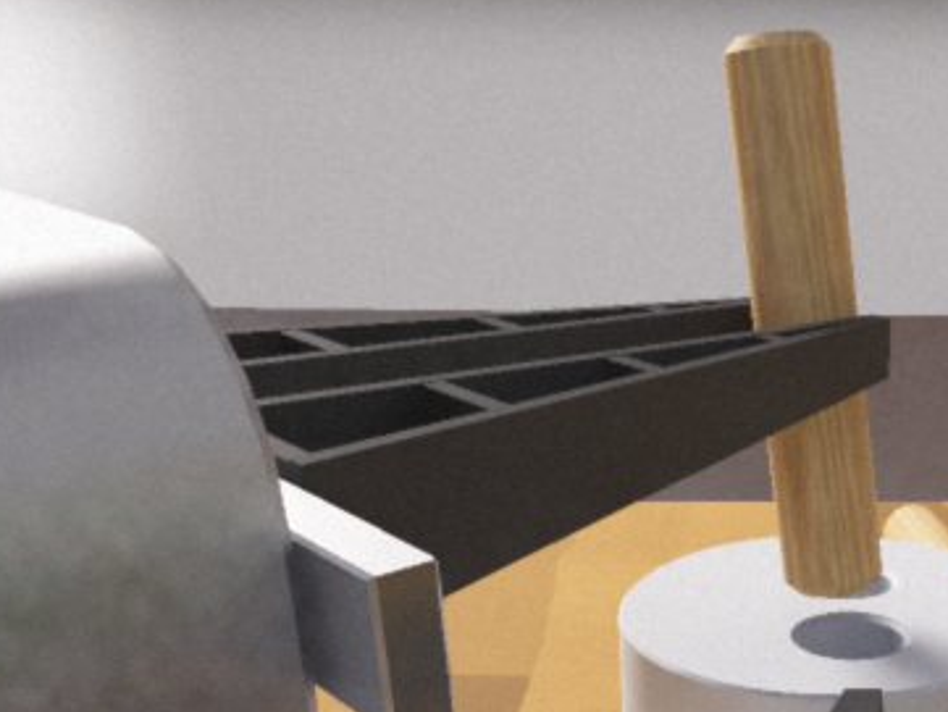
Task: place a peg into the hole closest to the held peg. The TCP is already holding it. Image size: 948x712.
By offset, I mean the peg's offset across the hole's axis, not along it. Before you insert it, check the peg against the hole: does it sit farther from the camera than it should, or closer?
Farther
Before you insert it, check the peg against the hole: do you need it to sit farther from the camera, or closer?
Closer
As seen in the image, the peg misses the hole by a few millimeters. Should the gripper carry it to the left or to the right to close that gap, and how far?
To the right, 2.6 mm
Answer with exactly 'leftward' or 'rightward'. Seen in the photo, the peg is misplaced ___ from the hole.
leftward
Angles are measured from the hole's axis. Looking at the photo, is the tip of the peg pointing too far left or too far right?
It's pointing too far right.
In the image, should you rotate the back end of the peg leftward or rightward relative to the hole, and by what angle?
Rightward, 7°
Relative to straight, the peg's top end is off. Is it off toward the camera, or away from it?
away
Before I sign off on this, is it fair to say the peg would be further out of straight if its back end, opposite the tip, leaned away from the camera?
Yes
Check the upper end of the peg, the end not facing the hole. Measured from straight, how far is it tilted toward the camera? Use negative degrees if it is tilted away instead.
-6°
